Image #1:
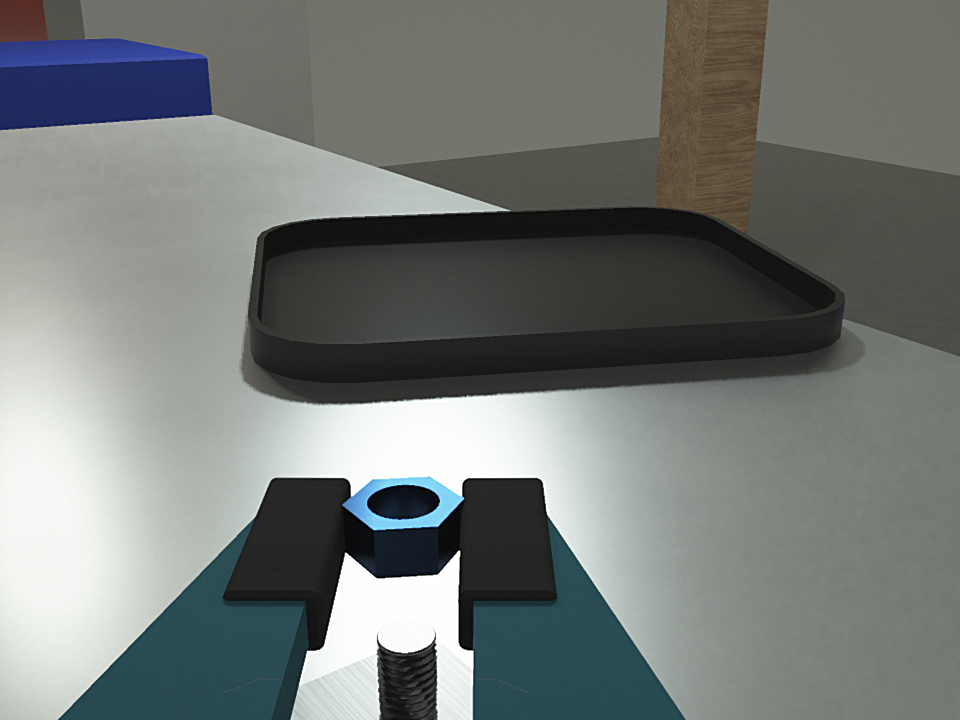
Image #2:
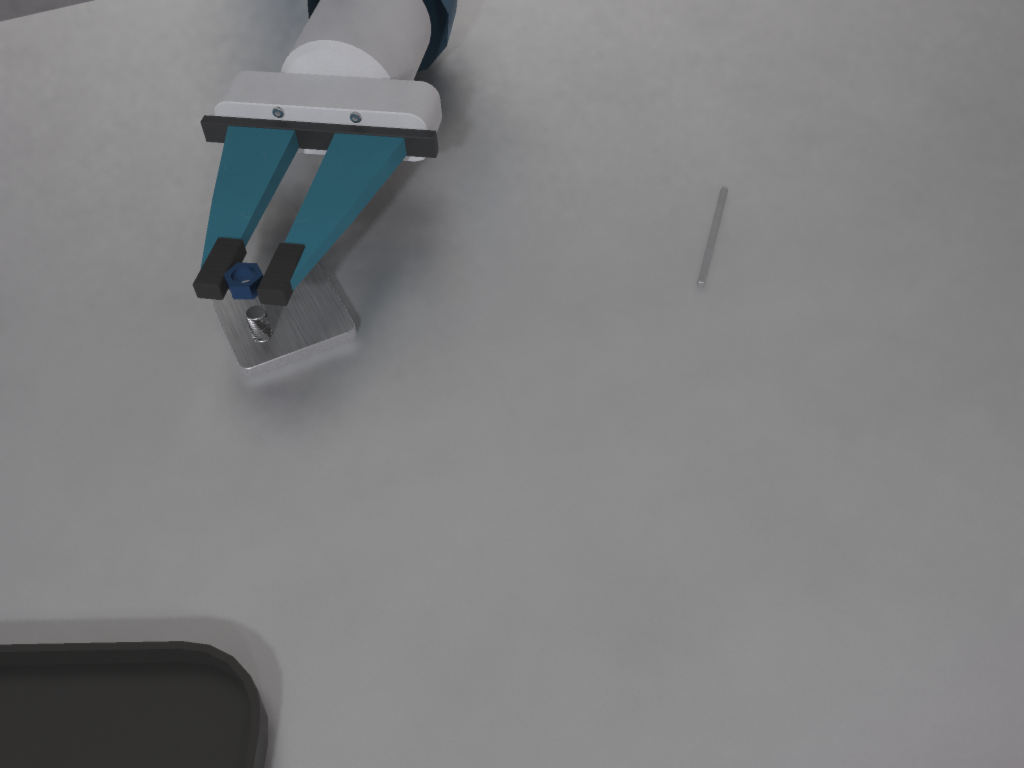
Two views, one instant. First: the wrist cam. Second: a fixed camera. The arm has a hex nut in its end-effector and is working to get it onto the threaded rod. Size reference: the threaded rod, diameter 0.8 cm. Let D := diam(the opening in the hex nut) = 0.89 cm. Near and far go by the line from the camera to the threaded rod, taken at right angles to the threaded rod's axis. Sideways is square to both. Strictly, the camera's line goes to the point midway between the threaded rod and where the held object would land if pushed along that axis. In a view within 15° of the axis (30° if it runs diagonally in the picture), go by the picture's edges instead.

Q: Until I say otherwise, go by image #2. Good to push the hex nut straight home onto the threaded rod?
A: Yes. It's lined up and straight, so guide it straight on.
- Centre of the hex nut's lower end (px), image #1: (405, 550)
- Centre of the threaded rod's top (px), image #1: (406, 634)
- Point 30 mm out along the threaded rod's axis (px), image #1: (399, 420)
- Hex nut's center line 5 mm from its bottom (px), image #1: (403, 514)
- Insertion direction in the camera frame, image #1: [0.00, 0.94, 0.35]
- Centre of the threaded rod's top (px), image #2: (255, 312)
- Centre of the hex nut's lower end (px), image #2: (247, 288)
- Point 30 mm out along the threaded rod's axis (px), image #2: (236, 252)
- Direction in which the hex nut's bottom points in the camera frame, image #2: [0.04, 0.67, 0.75]
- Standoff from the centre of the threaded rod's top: 12 mm
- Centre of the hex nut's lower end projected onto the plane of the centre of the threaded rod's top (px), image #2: (255, 312)
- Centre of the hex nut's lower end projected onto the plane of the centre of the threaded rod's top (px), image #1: (407, 634)

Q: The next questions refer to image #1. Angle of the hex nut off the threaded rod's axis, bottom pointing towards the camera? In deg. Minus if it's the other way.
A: 0

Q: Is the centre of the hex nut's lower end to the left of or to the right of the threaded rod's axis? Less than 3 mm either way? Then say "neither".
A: neither
